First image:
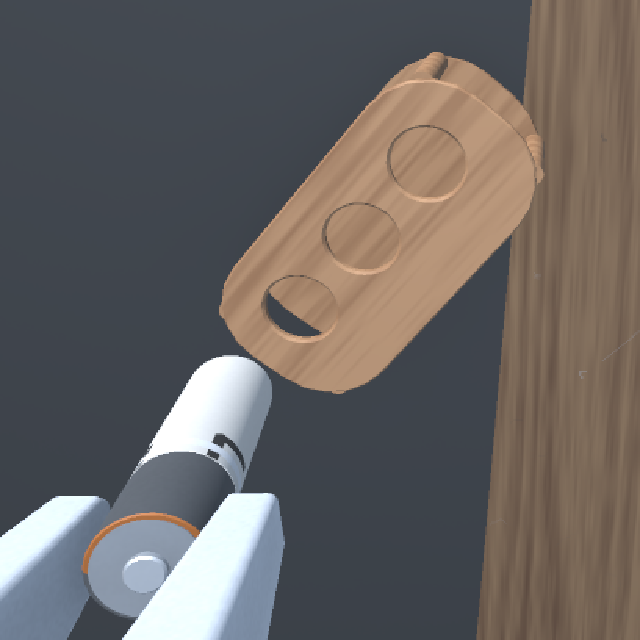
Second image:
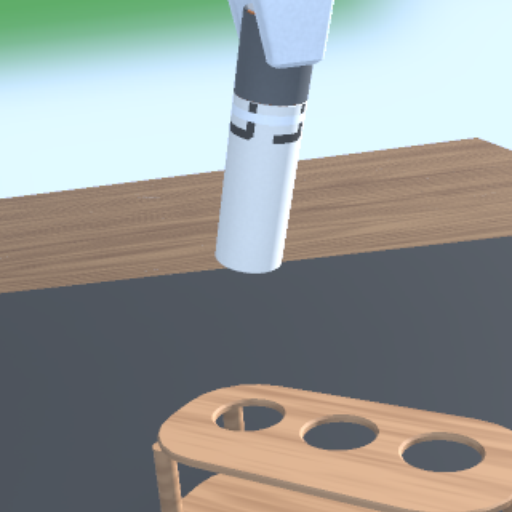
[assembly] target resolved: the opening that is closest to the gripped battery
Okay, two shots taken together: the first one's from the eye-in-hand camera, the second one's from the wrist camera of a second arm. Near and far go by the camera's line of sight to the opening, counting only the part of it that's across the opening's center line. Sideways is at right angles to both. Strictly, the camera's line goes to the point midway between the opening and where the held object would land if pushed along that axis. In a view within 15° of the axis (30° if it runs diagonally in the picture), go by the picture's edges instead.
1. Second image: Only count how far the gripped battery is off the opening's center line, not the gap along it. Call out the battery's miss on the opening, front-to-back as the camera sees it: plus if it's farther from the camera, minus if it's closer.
+1.9 mm
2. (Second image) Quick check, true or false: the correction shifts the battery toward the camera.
True
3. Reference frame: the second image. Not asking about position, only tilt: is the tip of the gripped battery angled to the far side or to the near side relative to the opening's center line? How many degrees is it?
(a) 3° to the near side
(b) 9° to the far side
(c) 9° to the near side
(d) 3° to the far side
b
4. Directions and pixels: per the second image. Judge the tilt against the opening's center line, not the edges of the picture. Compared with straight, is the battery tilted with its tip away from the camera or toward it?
It's tilted with its tip away from the camera.
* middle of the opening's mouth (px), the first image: (300, 309)
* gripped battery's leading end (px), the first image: (230, 392)
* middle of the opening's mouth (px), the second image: (248, 414)
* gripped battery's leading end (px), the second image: (248, 259)
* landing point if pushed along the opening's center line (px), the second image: (259, 410)
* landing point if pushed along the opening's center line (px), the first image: (292, 298)
